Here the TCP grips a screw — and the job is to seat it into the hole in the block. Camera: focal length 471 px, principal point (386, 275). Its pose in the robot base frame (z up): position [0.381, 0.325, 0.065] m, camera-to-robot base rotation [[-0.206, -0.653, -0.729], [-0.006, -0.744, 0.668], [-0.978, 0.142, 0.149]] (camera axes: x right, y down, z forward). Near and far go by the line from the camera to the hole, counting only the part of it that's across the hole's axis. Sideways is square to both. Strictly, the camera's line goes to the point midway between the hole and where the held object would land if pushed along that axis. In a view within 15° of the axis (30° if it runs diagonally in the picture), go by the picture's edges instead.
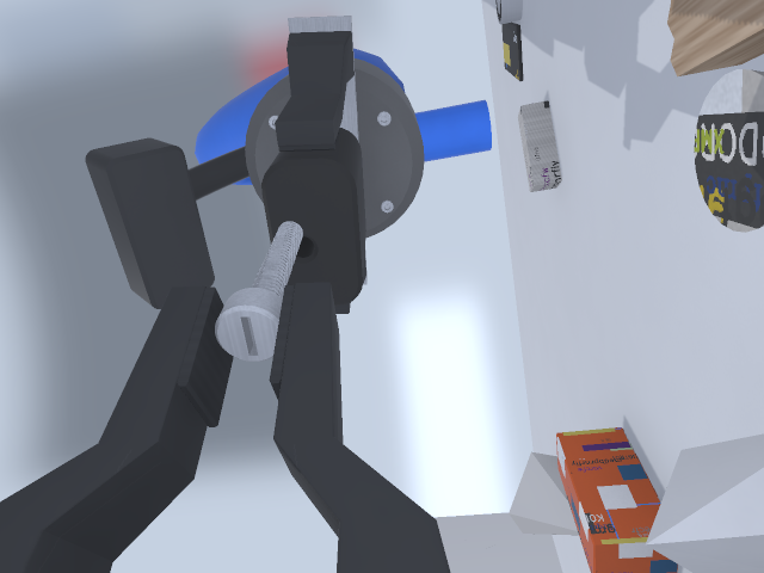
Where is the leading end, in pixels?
(290, 232)

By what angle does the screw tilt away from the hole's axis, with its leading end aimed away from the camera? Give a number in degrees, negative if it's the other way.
0

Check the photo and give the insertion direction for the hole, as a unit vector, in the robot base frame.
[-0.30, 0.95, 0.07]

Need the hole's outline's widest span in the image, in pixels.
25

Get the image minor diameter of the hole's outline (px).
21

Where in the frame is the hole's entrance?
(301, 248)

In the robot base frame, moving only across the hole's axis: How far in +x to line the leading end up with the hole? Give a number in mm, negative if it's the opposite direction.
-9.1

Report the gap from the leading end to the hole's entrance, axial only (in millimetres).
10.6

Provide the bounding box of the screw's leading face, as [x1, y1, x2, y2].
[278, 220, 303, 243]

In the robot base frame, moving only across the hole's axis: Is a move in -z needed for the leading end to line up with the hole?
No

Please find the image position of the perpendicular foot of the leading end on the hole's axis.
(295, 268)

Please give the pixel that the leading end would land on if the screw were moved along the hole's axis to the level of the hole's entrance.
(297, 214)

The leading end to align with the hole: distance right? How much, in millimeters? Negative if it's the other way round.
3.8

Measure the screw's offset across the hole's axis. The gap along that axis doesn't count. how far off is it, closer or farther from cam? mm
closer, 8.9 mm

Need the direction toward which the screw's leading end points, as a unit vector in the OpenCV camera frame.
[-0.01, -0.50, 0.87]

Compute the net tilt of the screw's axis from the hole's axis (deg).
0
